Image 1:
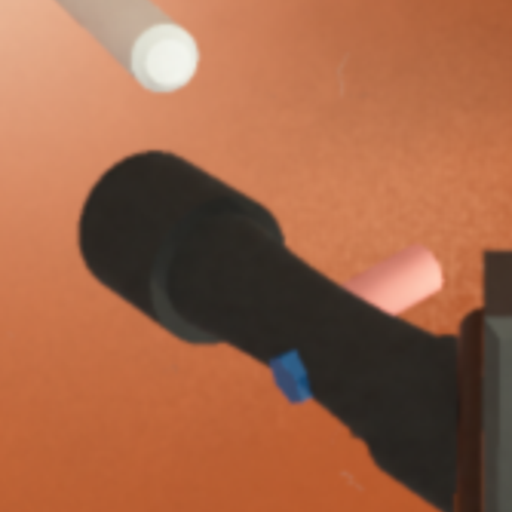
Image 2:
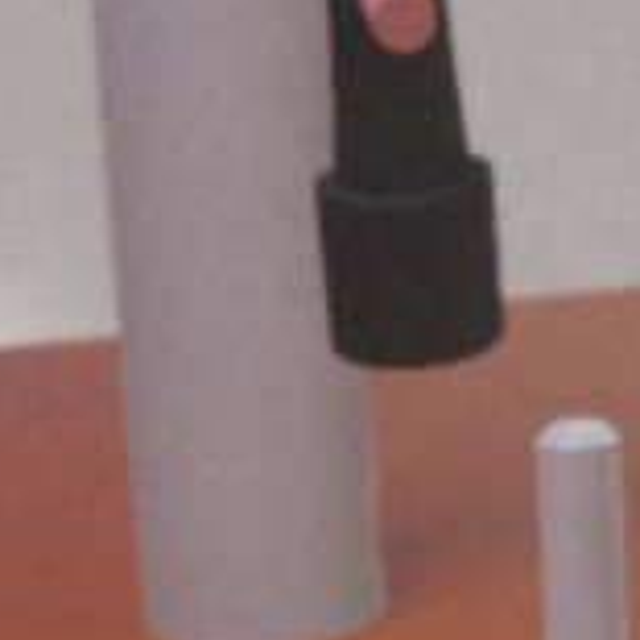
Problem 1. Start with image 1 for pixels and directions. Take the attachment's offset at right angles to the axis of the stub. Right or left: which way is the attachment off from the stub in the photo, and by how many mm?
Left, 7.3 mm
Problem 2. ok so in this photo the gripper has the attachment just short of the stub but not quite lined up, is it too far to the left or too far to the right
too far to the left
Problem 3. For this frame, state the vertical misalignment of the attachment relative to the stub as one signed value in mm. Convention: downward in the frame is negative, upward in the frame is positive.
-16.1 mm
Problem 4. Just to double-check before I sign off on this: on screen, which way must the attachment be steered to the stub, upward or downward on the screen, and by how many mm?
Upward, 16.1 mm
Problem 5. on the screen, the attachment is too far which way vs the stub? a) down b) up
a
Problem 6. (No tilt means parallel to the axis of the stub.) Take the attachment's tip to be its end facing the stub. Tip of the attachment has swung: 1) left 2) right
1
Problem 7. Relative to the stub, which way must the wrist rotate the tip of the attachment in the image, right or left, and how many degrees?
Right, 11 degrees
